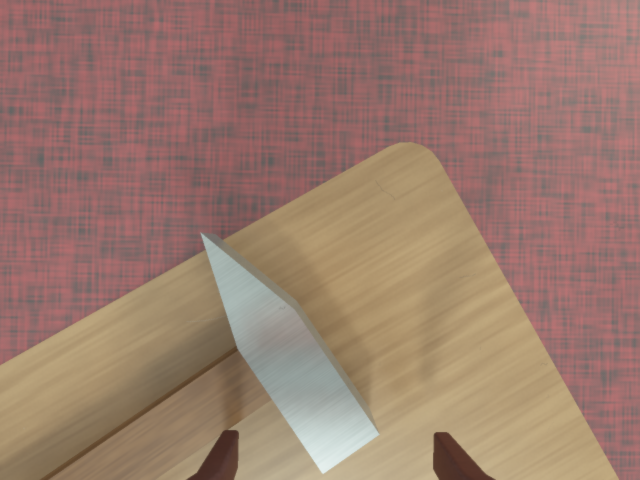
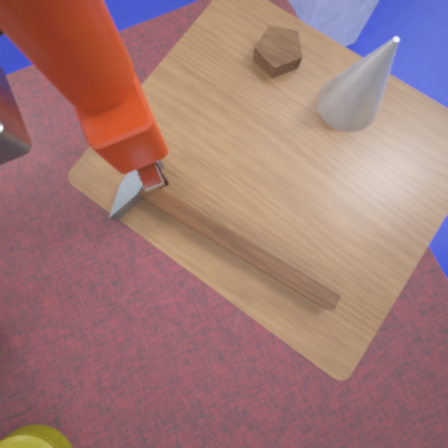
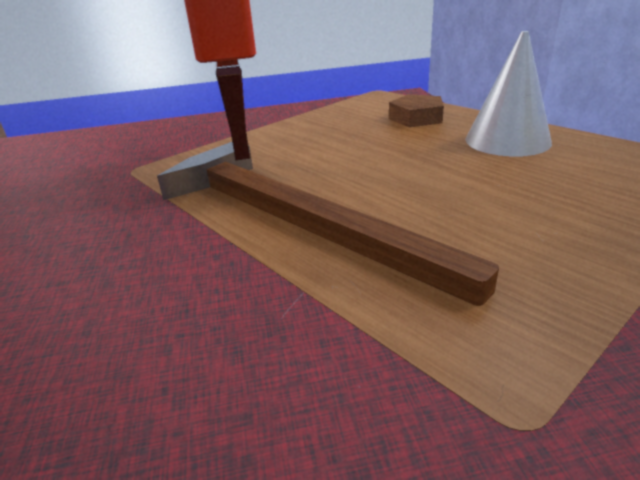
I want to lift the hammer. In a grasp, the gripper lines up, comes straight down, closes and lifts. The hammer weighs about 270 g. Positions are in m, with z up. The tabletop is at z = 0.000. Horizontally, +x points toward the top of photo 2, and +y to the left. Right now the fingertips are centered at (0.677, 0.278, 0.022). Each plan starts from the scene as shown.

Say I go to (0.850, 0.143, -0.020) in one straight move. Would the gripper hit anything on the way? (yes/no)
yes

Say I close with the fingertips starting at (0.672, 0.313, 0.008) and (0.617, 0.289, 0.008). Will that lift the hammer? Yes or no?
Yes

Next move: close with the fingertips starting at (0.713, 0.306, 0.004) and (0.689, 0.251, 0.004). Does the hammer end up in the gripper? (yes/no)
no

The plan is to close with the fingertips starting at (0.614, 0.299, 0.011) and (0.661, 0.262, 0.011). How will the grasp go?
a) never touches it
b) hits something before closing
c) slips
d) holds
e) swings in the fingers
d

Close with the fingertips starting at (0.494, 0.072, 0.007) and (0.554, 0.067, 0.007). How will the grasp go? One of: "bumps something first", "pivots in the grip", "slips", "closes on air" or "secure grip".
closes on air

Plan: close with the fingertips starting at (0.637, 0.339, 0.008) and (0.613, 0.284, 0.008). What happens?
It's held firmly, and lifts cleanly.
